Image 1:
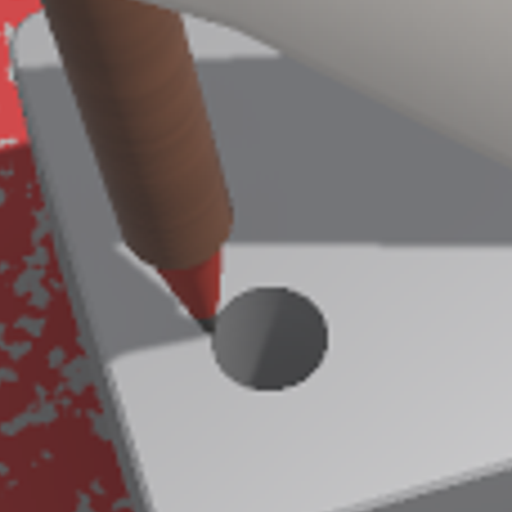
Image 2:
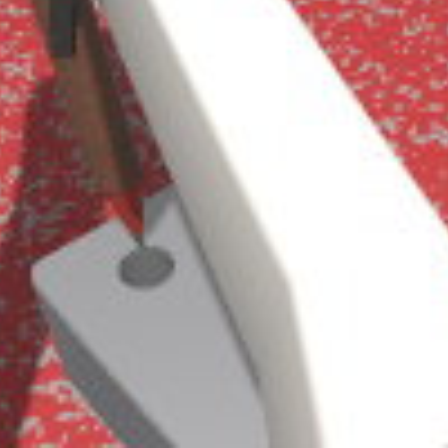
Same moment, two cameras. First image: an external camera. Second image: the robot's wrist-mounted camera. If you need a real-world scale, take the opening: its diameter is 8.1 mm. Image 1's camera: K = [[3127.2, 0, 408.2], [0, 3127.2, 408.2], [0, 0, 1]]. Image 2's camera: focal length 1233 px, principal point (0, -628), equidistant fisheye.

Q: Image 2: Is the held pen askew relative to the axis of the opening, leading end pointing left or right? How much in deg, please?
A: 3° right

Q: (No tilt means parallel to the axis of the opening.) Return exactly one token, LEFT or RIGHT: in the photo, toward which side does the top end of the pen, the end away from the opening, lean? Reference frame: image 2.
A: LEFT

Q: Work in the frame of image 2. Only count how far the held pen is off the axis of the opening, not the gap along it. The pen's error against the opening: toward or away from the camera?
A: Away

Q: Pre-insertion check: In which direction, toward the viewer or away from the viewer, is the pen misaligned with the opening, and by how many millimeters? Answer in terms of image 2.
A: Away from the viewer, 4.1 mm

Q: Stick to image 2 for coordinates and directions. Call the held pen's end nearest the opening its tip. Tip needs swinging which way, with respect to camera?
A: Away from the camera.

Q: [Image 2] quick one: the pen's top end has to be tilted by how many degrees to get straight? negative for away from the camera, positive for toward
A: +3°
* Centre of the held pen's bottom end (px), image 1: (210, 330)
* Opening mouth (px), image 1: (269, 338)
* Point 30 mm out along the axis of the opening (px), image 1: (244, 112)
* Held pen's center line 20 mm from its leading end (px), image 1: (170, 199)
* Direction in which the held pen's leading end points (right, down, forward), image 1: [0.07, 0.39, 0.92]
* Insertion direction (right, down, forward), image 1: [0.01, 0.43, 0.90]
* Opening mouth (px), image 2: (146, 267)
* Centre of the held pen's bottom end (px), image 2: (142, 246)
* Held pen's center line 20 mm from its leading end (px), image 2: (113, 161)
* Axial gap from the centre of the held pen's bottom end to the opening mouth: 0.2 mm
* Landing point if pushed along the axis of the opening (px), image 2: (142, 246)
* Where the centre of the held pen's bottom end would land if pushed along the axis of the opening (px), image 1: (210, 331)
